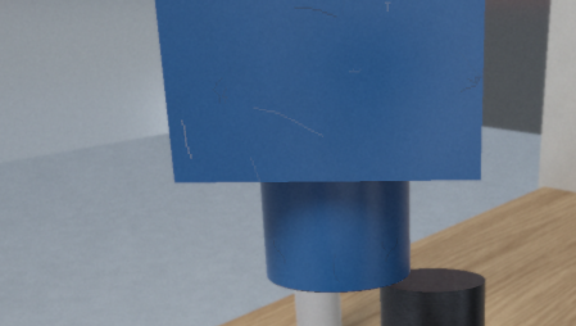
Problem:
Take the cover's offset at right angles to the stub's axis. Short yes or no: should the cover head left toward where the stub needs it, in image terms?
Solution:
No

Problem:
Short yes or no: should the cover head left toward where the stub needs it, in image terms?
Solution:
No

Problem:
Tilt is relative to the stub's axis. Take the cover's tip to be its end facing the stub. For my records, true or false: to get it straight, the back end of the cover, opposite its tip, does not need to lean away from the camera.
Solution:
False

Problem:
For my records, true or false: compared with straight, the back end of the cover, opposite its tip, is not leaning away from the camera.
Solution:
True

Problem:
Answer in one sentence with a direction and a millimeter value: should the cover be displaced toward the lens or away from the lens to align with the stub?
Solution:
It should be displaced 5.3 mm away from the lens.

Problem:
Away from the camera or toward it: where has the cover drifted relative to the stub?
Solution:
Toward it

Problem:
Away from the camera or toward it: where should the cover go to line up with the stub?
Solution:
Away from it
